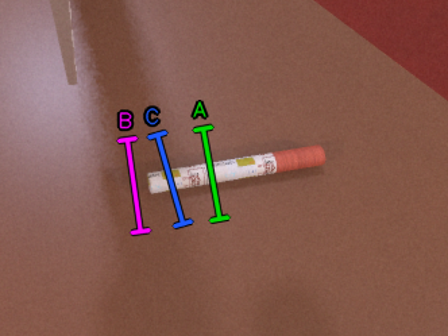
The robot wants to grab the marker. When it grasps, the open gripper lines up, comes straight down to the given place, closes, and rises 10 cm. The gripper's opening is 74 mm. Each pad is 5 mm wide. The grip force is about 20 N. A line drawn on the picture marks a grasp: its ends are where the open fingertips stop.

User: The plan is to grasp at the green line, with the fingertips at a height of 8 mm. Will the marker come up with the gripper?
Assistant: Yes.
